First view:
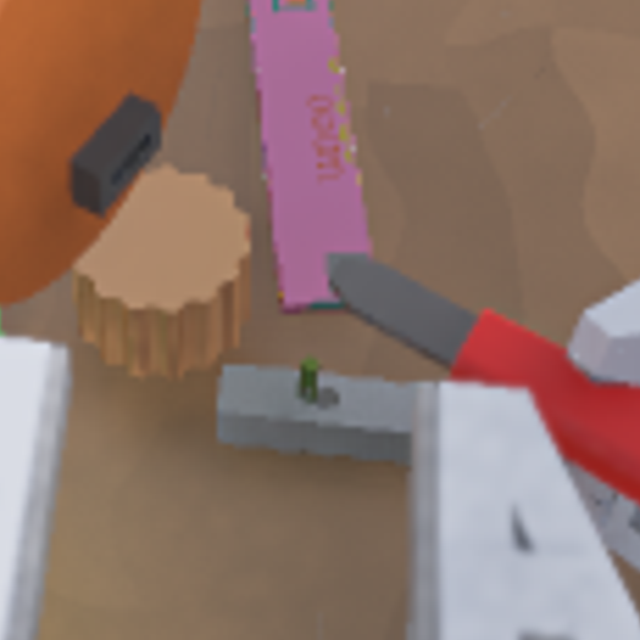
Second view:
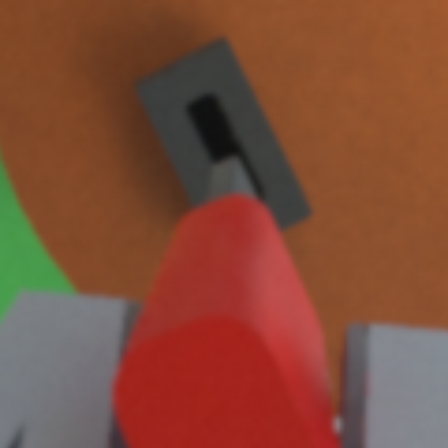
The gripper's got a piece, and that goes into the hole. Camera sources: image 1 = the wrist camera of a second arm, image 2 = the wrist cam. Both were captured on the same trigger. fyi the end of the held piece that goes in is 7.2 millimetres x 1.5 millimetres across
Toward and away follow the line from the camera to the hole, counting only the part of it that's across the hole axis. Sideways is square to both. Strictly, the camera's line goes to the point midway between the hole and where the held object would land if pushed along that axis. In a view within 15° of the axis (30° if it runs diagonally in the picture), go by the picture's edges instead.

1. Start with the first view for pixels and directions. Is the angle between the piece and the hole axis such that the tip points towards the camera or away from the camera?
Towards
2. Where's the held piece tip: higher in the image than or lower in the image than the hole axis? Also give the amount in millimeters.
Lower, 1.0 mm
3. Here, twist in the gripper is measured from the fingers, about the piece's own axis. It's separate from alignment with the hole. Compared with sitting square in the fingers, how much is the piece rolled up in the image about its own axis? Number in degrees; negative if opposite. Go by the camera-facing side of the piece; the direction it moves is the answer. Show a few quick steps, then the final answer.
Across its tip, its midline runs from (327, 280) to (341, 259)
Square in the fingers, that would run from (329, 274) to (339, 265)
So it's rolled about 29° down in the image
So: -29
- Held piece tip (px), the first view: (334, 270)
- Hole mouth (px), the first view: (130, 161)
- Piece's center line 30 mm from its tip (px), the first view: (587, 413)
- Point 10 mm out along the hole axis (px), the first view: (203, 196)
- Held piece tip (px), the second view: (253, 205)
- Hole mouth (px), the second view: (225, 152)
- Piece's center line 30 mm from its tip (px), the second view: (239, 386)
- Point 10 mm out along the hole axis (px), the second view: (238, 174)
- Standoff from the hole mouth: 27.8 mm
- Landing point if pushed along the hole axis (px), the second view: (215, 137)
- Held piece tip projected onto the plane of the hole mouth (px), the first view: (125, 168)
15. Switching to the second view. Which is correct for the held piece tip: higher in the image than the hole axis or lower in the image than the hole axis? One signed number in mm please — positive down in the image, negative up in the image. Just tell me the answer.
-1.0
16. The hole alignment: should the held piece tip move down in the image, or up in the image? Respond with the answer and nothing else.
Down
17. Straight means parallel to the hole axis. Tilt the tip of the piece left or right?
Left
